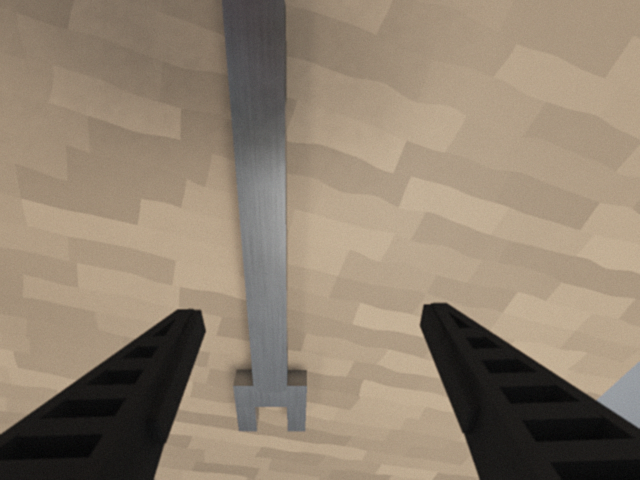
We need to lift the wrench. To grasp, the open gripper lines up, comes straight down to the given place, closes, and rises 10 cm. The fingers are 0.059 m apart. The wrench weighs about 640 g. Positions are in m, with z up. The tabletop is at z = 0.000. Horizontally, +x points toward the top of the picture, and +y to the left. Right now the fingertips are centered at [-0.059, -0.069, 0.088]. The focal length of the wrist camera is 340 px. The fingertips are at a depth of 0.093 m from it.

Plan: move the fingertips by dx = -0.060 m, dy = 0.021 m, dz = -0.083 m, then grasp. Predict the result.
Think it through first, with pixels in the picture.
Open fingertips: [223, 298] and [327, 295]
Their height above the table: 0.005 m
Way in: clear.
The fingers overlap it by 0.007 m from their tips.
Width at the pads: 0.021 m
Once gripped, the pads press on it head-on.
Weight: about 640 g
Center of mass: [267, 297], 0.001 m horizontally from the middle of where it's gripped
The pads can hold that.
Answer: It's held firmly, and lifts cleanly.

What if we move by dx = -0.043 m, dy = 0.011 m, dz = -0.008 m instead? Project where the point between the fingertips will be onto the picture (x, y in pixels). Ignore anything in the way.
[282, 393]

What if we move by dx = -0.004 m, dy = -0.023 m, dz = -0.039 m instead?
[373, 251]
